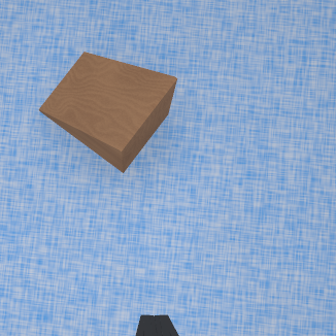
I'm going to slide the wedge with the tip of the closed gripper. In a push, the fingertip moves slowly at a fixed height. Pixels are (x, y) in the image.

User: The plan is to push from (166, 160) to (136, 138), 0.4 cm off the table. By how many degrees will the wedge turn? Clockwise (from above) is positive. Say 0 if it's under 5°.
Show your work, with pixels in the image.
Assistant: In the image, it goes mostly left.
The center of mass is at (114, 111). Projected to the push's height, it's at (115, 119).
The push's line passes through the center of mass.
Pushing left, through the center of mass, slides it with almost no turn.
Answer: 0
